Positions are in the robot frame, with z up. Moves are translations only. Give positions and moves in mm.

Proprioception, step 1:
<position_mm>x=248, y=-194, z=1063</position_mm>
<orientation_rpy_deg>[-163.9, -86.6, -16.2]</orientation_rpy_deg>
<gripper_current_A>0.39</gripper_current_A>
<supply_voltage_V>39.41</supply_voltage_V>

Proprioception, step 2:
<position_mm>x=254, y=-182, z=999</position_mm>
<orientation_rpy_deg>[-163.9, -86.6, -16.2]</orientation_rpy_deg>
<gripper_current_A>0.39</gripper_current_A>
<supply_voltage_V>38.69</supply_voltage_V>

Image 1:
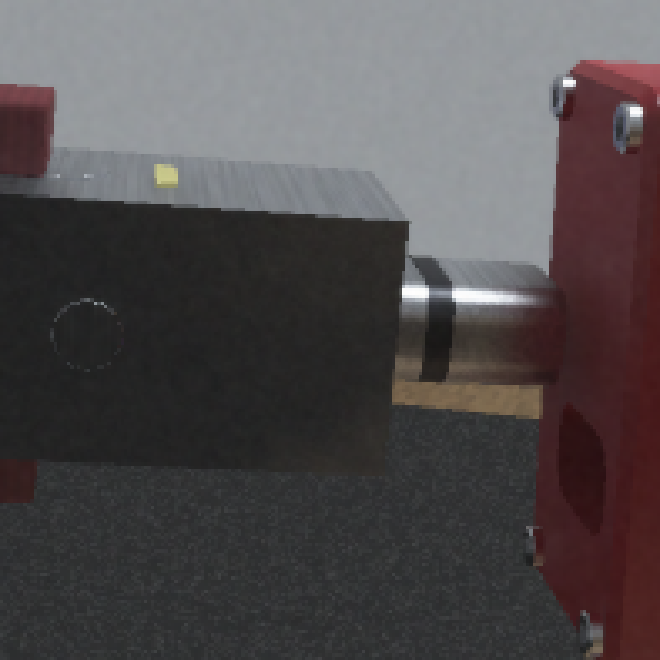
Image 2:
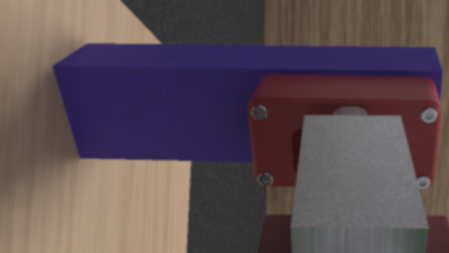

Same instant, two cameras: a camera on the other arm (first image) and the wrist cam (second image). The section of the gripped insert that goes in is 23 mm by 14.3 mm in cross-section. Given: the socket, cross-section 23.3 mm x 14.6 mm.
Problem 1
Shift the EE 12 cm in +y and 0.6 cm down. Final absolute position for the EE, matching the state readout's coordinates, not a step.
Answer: x=254, y=-62, z=993
